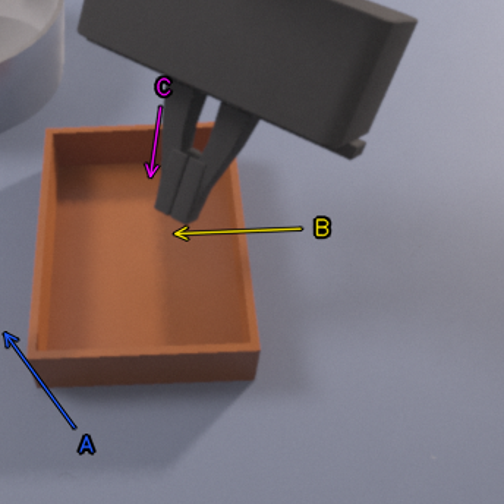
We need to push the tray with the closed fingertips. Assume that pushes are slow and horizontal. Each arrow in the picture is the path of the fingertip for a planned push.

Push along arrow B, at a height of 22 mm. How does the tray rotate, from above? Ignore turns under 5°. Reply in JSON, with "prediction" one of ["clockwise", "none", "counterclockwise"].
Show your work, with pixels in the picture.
The push goes from (301, 228) to (175, 233).
In the picture, it goes mostly left.
The center of mass is at (142, 250). Projected to the push's height, it's at (141, 237).
The push's line passes through the center of mass.
Pushing left, through the center of mass, slides it with almost no turn.
Answer: {"prediction": "none"}
